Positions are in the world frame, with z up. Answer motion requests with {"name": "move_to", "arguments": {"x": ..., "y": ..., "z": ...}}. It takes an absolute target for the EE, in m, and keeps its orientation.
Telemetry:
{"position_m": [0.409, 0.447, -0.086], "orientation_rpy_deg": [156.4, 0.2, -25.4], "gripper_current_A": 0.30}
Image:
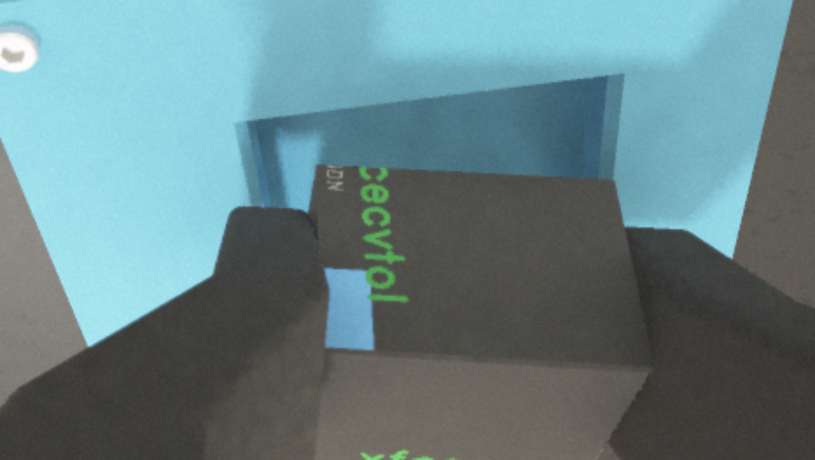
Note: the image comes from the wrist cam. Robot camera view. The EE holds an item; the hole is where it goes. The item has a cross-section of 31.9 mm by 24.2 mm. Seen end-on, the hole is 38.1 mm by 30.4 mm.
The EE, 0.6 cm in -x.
{"name": "move_to", "arguments": {"x": 0.403, "y": 0.447, "z": -0.086}}
